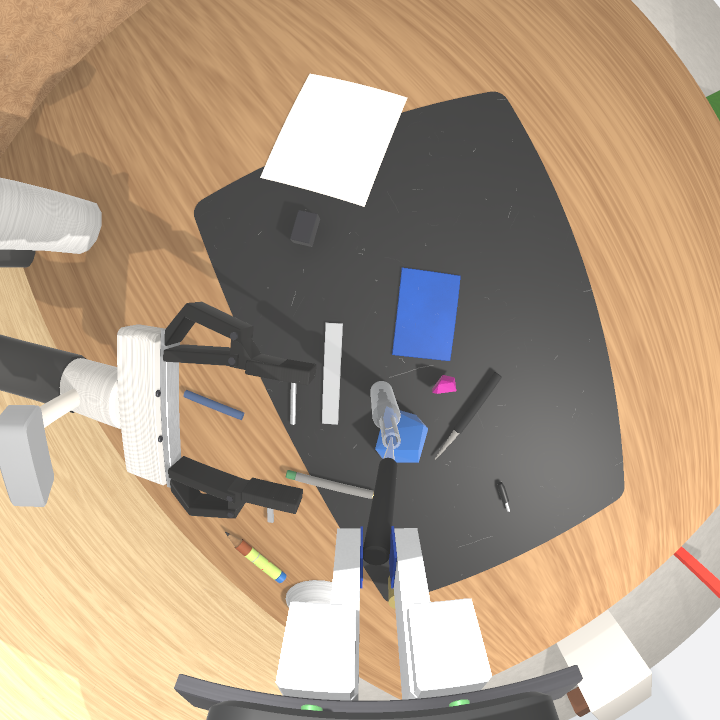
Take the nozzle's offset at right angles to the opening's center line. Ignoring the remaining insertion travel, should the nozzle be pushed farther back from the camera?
Yes.

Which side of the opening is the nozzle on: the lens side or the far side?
the lens side

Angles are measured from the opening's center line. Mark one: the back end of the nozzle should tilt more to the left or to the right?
right
